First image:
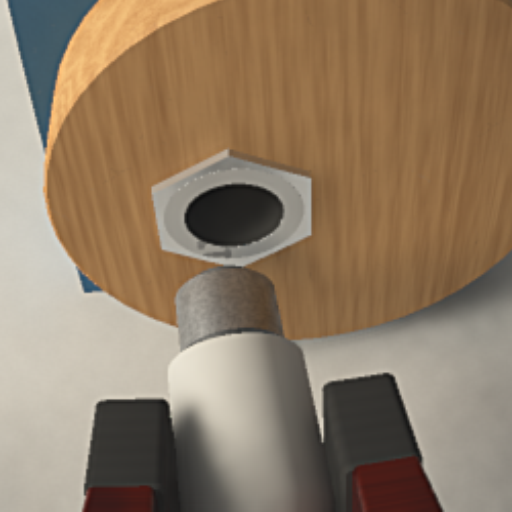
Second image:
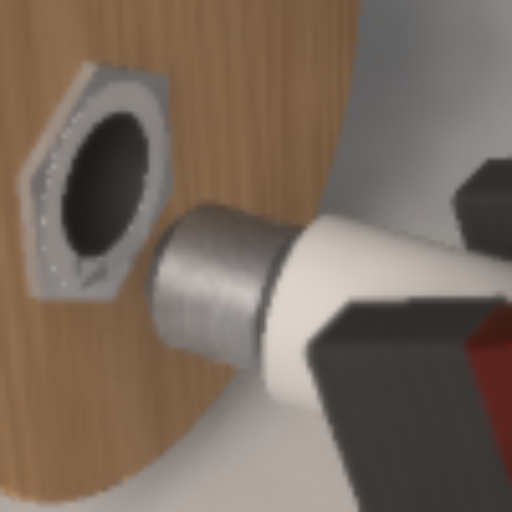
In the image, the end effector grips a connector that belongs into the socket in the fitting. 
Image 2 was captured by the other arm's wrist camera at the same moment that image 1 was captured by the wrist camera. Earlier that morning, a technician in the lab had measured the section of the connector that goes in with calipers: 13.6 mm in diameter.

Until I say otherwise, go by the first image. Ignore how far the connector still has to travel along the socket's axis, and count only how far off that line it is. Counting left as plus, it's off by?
2.4 mm
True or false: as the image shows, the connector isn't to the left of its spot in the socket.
False
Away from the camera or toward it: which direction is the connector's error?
Away from the camera.
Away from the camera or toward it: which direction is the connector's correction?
Toward the camera.
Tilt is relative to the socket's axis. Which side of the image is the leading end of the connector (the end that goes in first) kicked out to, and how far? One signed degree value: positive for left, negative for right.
3°
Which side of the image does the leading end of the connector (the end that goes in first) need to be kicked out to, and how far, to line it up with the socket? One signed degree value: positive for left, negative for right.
-3°
